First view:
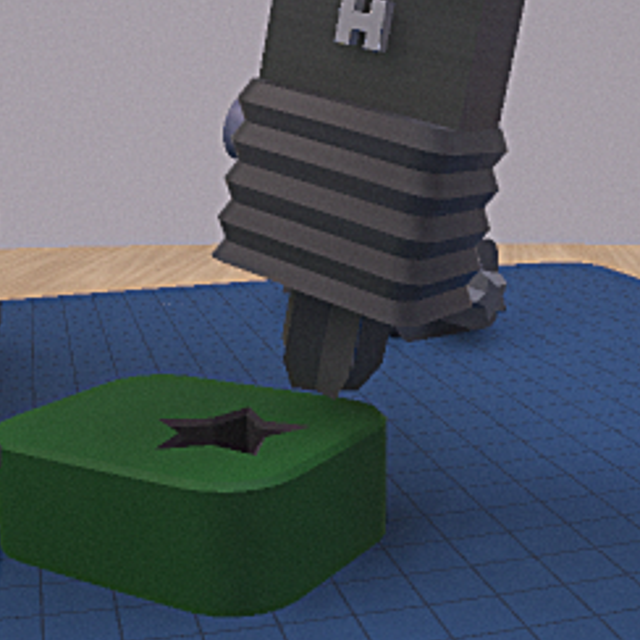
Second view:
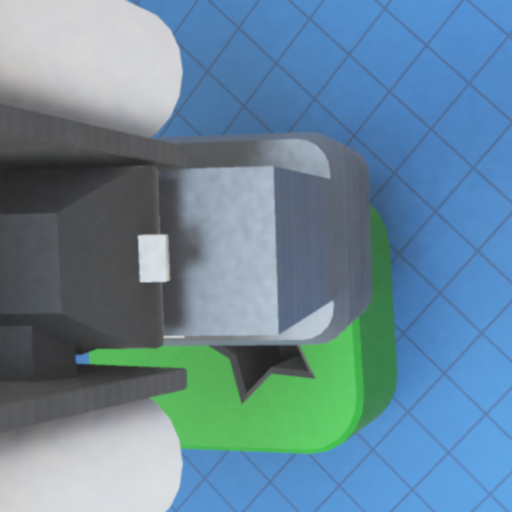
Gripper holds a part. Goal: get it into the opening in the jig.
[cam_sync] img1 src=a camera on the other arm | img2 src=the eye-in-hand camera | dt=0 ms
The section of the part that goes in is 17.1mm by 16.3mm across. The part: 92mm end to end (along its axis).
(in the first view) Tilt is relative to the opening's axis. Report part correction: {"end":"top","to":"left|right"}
{"end":"top","to":"left"}
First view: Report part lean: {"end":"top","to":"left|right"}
{"end":"top","to":"right"}
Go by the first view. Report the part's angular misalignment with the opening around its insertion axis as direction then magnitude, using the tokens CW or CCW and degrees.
CW 2
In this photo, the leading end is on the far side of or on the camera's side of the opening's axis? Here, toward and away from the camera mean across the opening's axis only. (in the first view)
far side
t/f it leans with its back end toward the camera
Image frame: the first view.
true
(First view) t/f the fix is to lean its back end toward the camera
false
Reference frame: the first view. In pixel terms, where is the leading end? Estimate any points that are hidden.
(321, 384)
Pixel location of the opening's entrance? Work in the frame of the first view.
(225, 430)
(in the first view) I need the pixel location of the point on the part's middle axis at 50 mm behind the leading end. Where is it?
(382, 75)
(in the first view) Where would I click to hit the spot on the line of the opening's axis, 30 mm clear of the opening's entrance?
(217, 233)
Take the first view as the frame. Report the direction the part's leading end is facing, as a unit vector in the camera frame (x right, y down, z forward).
[-0.16, 0.92, 0.37]
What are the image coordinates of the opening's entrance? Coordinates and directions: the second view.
(257, 334)
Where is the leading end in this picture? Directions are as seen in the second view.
(273, 233)
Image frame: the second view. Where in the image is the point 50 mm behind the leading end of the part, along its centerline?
(181, 243)
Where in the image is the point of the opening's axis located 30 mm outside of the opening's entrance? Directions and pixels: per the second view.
(164, 367)
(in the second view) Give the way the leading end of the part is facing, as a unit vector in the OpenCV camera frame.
[0.12, -0.06, 0.99]
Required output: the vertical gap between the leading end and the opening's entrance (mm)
3.6 mm
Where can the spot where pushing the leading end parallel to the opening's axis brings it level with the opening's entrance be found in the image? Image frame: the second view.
(282, 231)
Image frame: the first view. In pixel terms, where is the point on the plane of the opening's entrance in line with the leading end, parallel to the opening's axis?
(321, 406)
